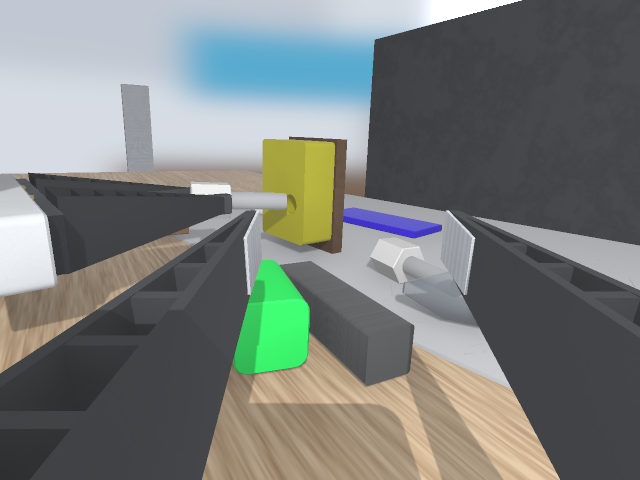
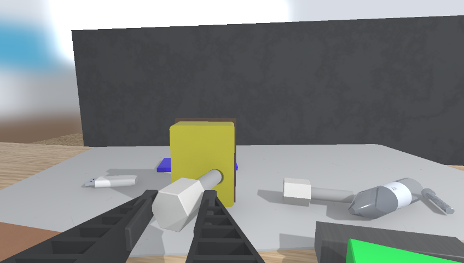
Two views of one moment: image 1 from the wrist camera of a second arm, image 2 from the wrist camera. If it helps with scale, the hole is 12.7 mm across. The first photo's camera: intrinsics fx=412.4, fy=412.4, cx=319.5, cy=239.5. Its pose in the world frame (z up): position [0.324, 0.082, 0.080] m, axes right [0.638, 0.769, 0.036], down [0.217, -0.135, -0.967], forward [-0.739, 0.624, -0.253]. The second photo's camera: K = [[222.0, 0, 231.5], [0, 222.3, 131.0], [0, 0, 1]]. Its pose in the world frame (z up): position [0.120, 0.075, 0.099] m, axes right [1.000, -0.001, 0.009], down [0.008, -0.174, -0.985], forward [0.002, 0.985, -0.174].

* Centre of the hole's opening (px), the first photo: [290, 204]
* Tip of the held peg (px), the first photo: [284, 201]
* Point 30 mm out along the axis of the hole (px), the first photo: [249, 208]
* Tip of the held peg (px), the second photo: [214, 176]
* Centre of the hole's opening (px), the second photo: [215, 177]
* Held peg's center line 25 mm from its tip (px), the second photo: [199, 188]
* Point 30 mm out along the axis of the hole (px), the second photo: [211, 195]
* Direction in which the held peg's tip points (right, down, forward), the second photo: [0.34, -0.12, 0.93]
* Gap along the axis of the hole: 4.3 mm
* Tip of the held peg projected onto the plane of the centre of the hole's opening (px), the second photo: [215, 174]
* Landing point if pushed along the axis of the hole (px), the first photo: [290, 200]
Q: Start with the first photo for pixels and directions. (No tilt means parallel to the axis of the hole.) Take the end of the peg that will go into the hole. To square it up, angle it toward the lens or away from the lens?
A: Away from the lens
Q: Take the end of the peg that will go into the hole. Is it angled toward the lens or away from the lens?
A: Toward the lens
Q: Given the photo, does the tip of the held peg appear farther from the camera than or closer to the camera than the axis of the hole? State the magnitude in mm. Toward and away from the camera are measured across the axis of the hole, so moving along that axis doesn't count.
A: 0.6 mm closer
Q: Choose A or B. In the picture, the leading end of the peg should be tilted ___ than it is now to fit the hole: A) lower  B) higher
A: B
